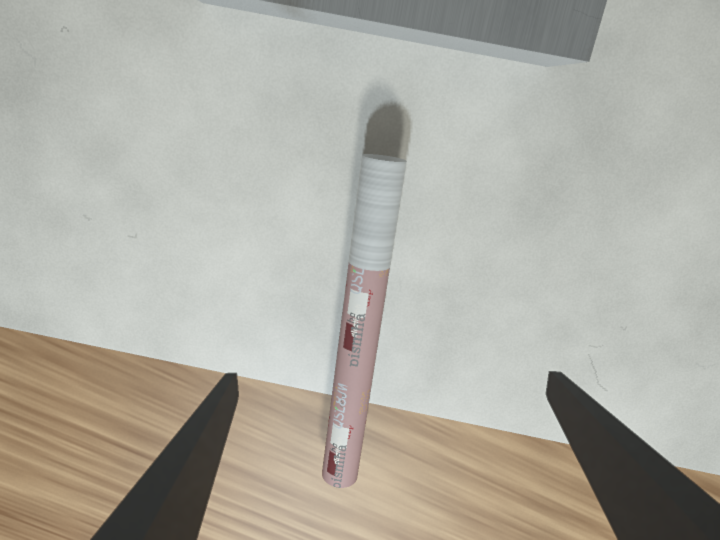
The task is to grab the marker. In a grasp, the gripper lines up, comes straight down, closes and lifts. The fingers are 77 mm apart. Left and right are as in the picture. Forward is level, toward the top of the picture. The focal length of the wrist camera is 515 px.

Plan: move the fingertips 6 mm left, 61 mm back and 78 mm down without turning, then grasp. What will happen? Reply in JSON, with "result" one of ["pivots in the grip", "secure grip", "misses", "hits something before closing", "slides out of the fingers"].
{"result": "secure grip"}

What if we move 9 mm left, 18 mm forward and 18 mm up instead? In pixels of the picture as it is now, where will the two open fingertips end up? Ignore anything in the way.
(168, 352) and (545, 351)

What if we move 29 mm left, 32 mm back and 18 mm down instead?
(160, 444) and (416, 442)

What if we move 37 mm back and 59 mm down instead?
(278, 384) and (480, 384)
